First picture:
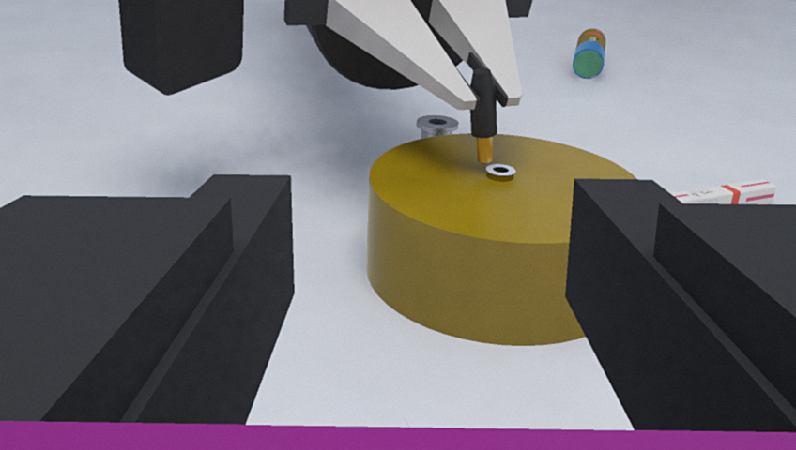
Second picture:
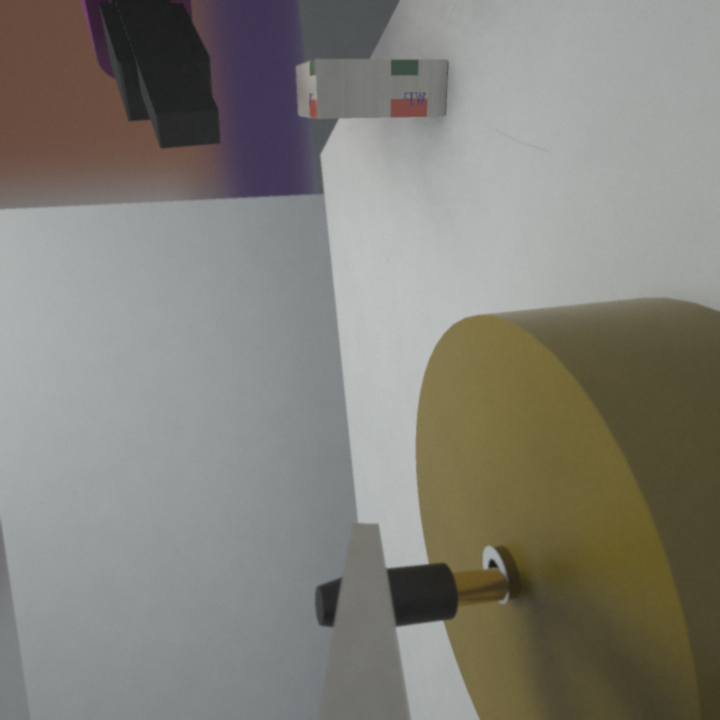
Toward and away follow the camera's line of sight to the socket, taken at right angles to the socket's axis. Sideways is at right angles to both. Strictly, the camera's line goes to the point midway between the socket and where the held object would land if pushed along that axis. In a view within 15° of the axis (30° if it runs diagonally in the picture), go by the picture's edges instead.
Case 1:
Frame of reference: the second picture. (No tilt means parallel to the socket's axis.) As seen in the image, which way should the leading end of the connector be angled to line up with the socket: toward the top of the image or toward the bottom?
top

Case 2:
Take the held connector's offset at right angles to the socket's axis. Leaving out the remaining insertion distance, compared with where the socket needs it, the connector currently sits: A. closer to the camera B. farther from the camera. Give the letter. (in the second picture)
A

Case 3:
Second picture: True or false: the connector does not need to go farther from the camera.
False

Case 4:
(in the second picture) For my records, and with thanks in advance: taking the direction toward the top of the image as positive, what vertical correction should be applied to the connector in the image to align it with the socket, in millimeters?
+2 mm

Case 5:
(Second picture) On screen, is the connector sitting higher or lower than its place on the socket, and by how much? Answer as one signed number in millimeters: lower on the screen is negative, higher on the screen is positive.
-2 mm

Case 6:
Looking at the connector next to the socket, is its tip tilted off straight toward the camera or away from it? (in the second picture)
Its tip is tilted off away from the camera.

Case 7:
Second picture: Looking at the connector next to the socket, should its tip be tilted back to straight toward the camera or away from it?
Its tip should be tilted back toward the camera.

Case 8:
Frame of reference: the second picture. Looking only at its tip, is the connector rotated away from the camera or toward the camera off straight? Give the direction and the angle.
Away from the camera, 7°
